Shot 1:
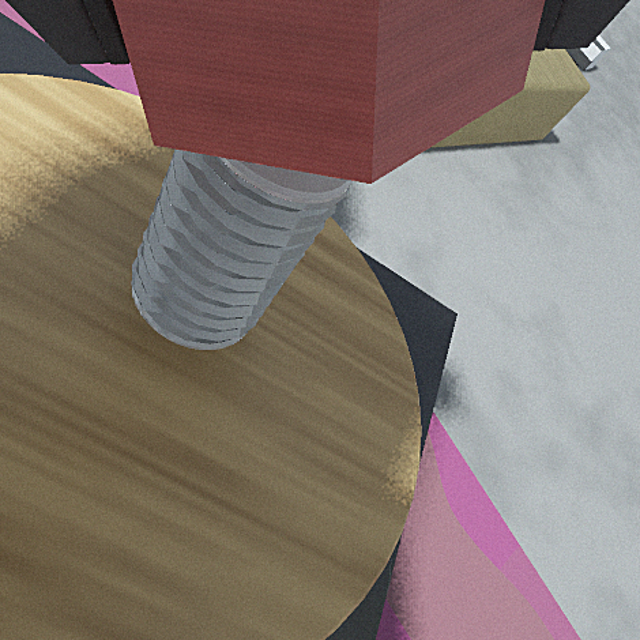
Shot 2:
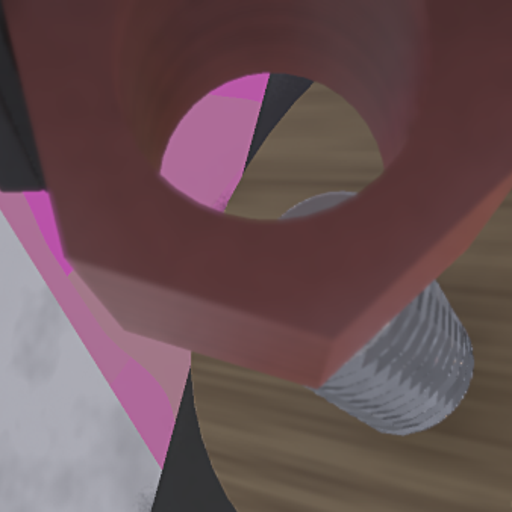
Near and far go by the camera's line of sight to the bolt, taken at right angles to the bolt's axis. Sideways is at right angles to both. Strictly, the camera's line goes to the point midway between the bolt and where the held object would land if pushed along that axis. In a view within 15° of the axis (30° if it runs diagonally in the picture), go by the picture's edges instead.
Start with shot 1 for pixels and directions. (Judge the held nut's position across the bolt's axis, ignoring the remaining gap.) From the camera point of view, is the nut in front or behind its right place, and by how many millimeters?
In front, 4.6 mm

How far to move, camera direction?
4.6 mm away from the camera.

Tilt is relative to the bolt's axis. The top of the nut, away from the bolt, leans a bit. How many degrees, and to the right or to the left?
29° to the left

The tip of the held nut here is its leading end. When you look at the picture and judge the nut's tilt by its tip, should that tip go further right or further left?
The tip should go further left.
